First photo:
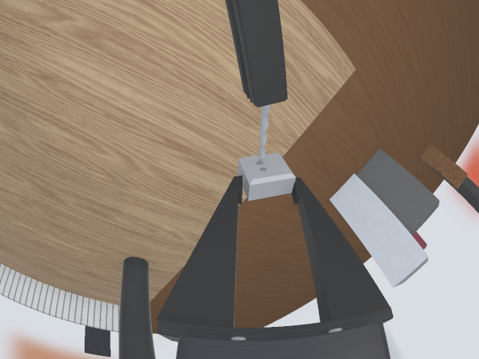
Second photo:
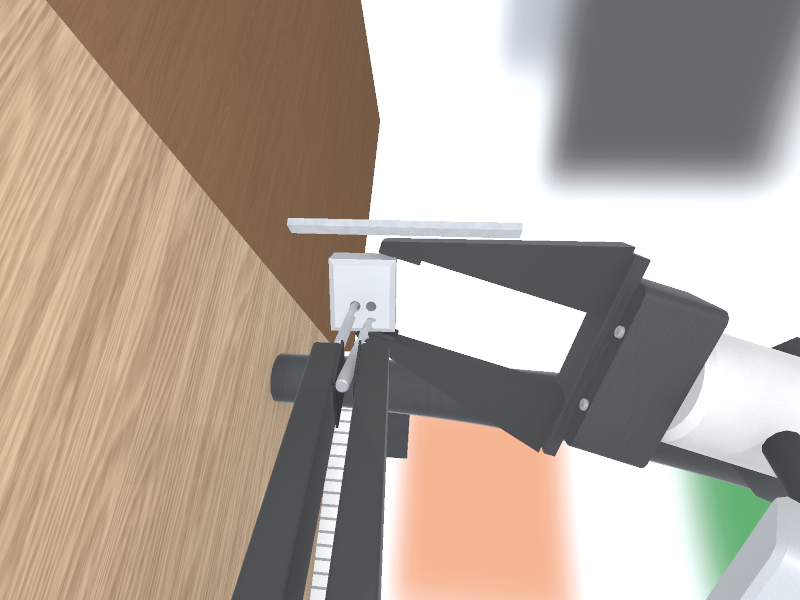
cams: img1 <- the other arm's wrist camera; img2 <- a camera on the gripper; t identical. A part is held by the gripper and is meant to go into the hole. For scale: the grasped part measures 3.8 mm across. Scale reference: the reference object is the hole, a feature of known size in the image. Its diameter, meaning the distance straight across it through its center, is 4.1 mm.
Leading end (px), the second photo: [371, 319]
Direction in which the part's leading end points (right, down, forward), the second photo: [0.07, -0.26, 0.96]
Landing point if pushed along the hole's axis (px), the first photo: [260, 170]
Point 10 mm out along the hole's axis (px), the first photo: [264, 156]
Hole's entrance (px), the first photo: [263, 169]
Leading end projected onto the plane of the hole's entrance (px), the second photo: [373, 311]
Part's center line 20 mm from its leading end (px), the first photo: [264, 127]
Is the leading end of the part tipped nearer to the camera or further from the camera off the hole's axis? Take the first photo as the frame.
Nearer
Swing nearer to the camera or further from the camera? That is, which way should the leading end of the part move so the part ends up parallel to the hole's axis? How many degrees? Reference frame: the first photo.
3 deg further
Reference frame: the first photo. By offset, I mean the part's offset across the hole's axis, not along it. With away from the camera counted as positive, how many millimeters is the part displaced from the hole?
-1.8 mm
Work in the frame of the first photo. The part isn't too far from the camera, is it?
No, it isn't.
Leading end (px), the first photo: [261, 157]
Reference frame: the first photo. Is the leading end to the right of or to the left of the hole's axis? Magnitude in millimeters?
1.7 mm left
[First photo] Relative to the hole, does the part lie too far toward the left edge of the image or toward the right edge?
It lies too far toward the left edge.
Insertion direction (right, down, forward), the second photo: [0.02, -0.29, 0.96]
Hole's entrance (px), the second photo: [371, 306]
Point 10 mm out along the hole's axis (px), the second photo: [368, 314]
